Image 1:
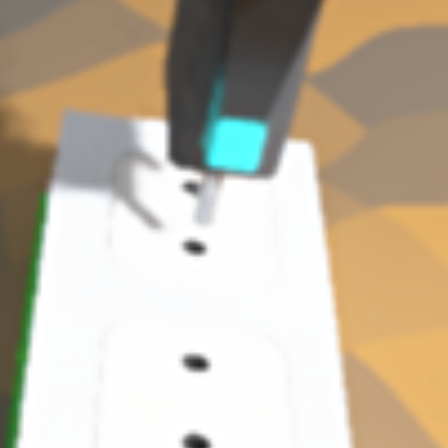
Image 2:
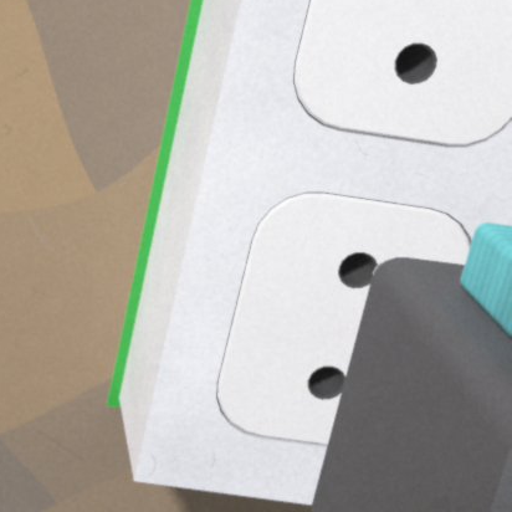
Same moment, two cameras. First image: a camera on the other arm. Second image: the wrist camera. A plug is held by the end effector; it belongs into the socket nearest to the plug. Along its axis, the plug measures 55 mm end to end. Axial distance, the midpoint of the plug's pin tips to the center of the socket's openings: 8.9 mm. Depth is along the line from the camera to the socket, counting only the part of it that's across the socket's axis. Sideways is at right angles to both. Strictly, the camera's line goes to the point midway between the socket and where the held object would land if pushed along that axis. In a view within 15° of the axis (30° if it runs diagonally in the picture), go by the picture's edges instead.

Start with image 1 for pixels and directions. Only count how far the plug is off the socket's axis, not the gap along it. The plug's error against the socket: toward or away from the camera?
Toward
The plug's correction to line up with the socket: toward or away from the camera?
Away
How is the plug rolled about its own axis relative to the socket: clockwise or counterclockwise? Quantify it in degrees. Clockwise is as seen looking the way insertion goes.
1 degree counterclockwise
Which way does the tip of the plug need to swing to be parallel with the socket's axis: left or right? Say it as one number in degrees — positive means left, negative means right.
0
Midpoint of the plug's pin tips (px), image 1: [200, 192]
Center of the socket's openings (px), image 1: [194, 217]
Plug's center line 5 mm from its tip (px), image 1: [205, 171]
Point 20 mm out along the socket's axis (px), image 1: [213, 134]
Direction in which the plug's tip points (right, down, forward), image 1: [-0.15, 0.81, 0.56]
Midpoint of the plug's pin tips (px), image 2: [370, 334]
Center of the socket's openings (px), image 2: [342, 327]
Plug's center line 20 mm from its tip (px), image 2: [424, 412]
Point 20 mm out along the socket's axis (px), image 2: [388, 399]
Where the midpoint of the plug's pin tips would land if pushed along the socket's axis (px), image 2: [350, 305]
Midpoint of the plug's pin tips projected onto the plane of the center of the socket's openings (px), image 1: [192, 228]
